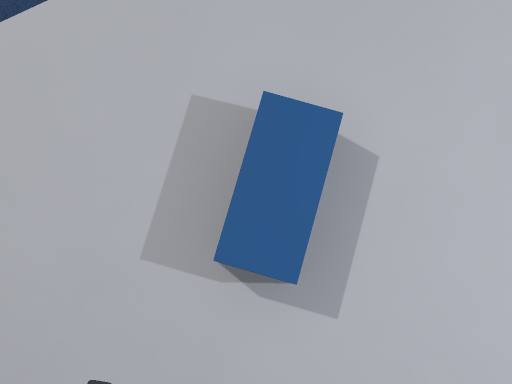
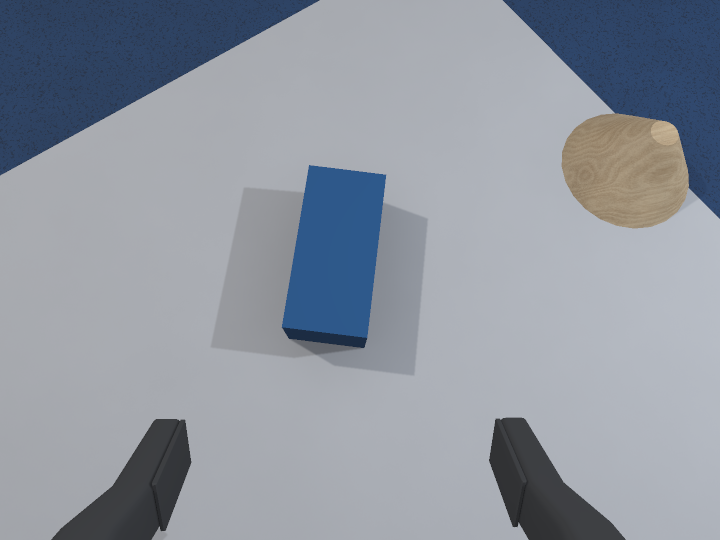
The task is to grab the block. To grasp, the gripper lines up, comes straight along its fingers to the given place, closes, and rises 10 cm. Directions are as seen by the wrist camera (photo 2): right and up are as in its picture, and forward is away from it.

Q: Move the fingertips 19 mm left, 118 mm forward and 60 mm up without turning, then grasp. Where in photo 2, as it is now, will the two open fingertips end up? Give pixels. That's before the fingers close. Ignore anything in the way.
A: [226, 258] and [401, 259]

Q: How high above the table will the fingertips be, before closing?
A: 25 mm

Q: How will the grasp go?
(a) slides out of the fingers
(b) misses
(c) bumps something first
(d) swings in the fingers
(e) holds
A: e
